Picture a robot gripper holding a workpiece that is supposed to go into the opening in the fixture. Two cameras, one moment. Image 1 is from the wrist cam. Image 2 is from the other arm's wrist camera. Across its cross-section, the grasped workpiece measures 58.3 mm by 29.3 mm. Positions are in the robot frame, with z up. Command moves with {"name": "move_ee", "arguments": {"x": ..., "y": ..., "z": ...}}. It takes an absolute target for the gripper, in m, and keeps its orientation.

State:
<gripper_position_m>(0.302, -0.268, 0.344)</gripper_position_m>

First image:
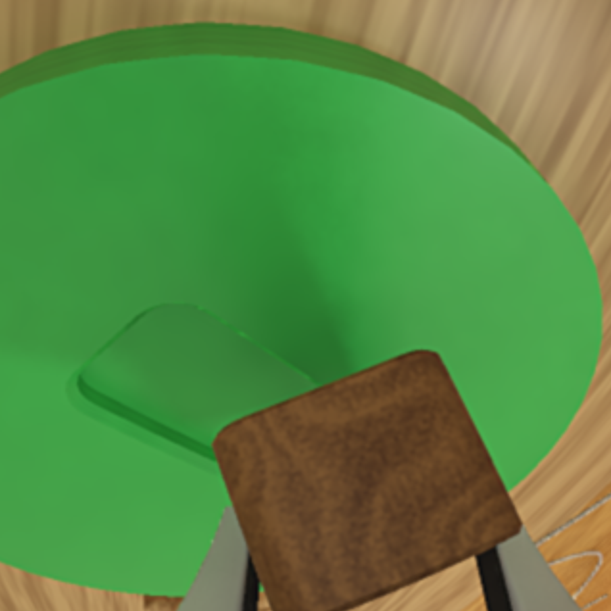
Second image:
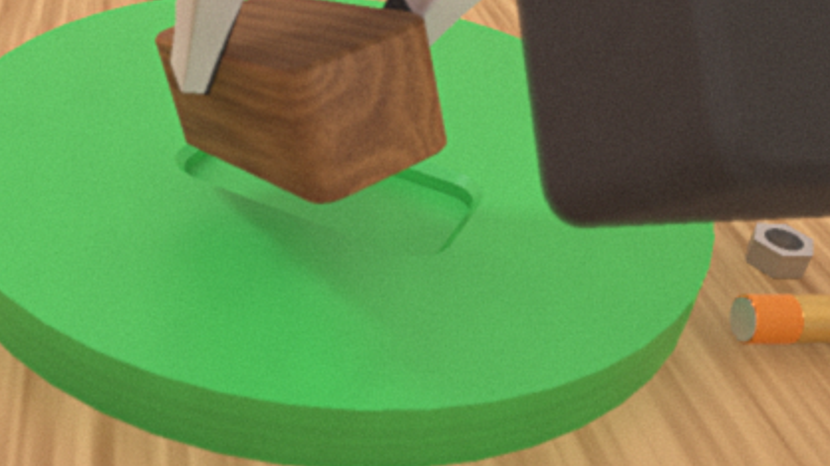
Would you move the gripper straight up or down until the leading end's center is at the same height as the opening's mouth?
{"name": "move_ee", "arguments": {"x": 0.302, "y": -0.268, "z": 0.322}}
